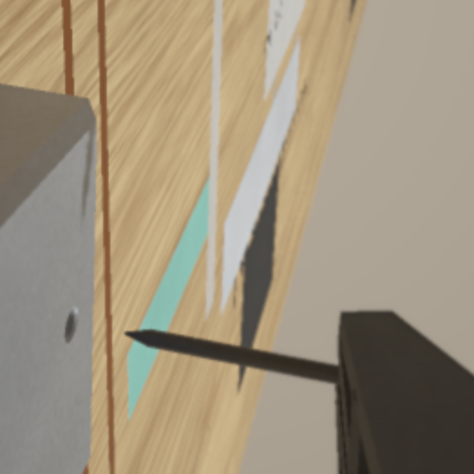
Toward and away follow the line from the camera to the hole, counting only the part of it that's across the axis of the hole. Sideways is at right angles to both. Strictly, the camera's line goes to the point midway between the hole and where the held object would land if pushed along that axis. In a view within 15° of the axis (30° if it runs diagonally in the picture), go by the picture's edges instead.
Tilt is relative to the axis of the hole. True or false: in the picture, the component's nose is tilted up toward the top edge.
False
